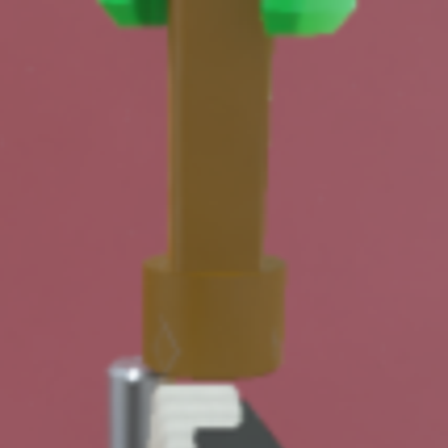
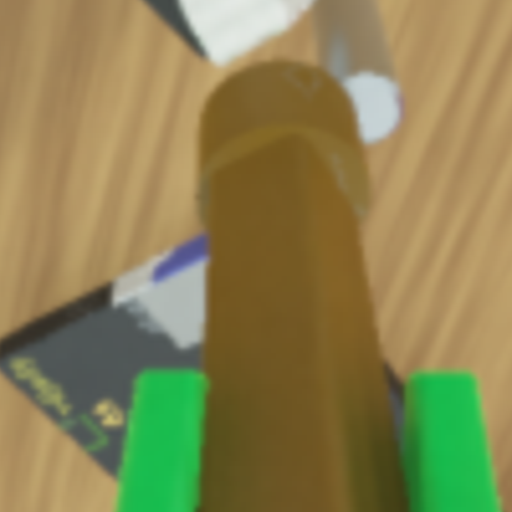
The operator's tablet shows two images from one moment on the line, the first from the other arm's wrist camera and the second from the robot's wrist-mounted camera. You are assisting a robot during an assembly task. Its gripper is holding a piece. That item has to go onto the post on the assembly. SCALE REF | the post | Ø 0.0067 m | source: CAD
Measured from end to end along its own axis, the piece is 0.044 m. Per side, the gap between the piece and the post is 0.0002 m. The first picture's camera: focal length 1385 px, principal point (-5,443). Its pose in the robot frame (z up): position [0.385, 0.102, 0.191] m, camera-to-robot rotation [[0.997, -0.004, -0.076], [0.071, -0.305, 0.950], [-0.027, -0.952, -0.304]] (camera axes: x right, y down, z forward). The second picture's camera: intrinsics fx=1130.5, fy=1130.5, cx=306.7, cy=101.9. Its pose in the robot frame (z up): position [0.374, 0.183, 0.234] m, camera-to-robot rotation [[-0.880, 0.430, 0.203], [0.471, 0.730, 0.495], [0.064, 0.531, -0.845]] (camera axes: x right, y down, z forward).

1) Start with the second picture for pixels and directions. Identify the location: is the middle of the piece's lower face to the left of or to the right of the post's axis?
left
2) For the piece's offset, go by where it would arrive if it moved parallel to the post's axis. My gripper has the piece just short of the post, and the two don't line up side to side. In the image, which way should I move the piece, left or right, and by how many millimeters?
Right, 7 mm
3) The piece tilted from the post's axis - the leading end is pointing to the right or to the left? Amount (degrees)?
0°
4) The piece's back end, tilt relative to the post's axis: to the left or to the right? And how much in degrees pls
0°
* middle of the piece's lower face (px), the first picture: (211,363)
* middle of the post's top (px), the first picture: (141,363)
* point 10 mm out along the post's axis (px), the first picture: (141,259)
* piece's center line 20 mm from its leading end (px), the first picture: (216,144)
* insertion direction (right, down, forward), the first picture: [0.03, 0.95, 0.30]
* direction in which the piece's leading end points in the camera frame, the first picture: [0.03, 0.95, 0.30]
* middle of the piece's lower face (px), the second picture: (278,127)
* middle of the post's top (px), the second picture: (365,114)
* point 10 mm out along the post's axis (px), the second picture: (379,187)
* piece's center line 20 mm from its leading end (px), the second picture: (291,295)
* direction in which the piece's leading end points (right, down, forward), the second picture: [-0.06, -0.53, 0.85]
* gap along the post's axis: 1 mm
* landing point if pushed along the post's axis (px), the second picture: (278,122)
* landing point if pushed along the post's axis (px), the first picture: (211,370)
